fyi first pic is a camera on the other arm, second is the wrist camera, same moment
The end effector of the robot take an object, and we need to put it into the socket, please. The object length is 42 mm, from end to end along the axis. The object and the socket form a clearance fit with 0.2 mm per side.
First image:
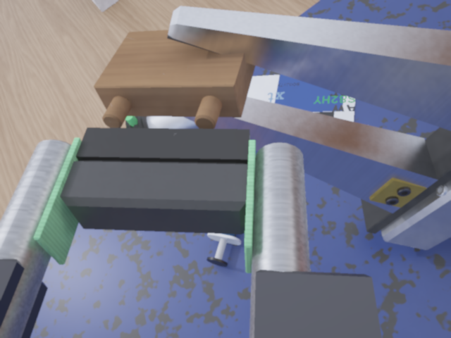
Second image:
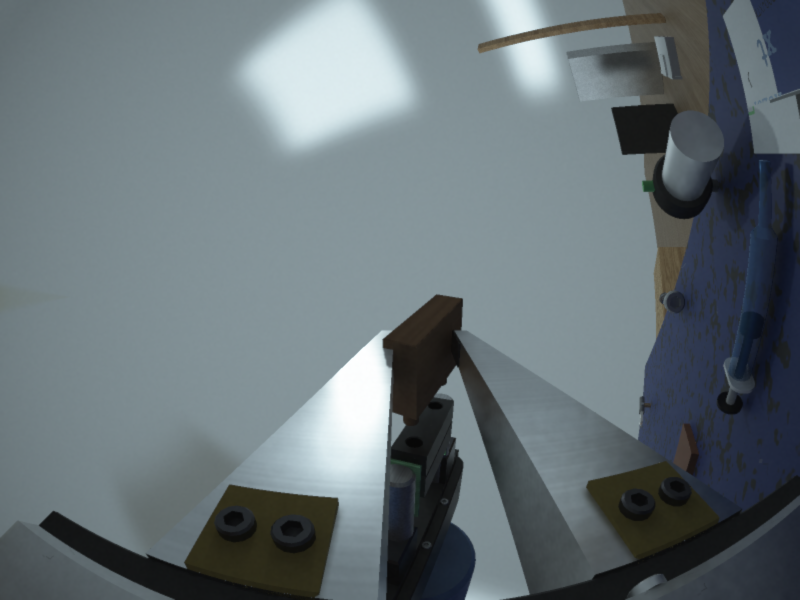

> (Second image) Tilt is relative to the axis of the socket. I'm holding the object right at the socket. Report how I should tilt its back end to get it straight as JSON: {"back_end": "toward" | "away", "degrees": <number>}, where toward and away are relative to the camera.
{"back_end": "away", "degrees": 8.2}
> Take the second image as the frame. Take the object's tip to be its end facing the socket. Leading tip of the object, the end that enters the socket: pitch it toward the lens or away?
Toward the lens
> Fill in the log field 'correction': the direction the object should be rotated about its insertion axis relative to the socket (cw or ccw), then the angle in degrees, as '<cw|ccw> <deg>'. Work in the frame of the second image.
ccw 7.6
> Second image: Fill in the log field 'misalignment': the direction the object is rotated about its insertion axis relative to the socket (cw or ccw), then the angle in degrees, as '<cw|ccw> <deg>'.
cw 7.6
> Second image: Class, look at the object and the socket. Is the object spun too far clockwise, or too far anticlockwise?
clockwise
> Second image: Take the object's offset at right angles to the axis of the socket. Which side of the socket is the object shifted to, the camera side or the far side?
The far side, 6 mm.
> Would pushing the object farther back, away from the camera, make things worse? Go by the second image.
Yes
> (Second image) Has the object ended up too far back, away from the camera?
Yes
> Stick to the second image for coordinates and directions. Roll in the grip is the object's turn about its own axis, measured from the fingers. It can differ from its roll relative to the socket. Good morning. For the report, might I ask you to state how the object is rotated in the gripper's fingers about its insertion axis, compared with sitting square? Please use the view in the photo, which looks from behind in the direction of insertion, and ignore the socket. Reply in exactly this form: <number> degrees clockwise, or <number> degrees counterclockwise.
28.3 degrees clockwise
